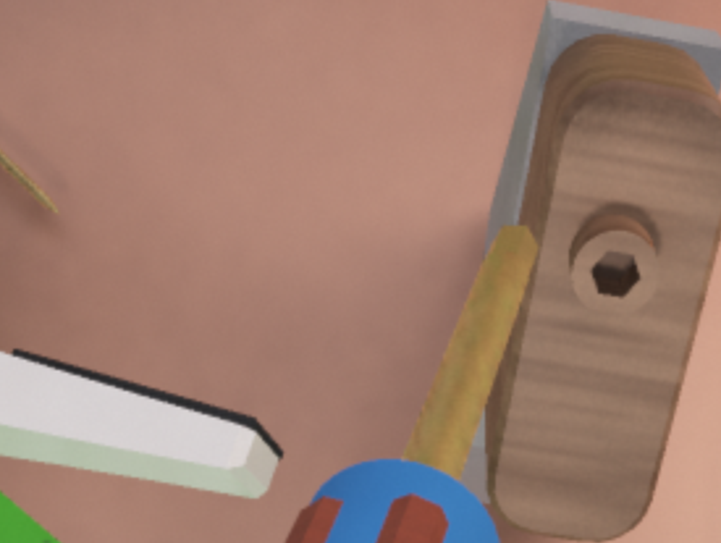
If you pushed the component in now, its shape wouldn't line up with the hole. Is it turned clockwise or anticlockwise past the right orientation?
It's turned anticlockwise past it.

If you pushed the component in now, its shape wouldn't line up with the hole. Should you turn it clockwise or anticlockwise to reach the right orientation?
Turn it clockwise.

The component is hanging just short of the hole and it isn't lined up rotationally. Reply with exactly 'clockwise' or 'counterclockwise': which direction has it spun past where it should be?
counterclockwise

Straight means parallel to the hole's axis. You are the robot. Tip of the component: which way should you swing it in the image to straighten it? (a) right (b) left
b

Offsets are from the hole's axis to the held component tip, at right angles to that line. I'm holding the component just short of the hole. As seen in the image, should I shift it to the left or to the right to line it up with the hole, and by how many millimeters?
To the right, 12.8 mm

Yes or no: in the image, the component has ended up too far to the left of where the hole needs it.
Yes

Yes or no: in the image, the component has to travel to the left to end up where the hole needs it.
No

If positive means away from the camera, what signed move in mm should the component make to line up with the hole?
+9.7 mm

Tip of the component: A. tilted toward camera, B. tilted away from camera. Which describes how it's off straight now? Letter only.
A
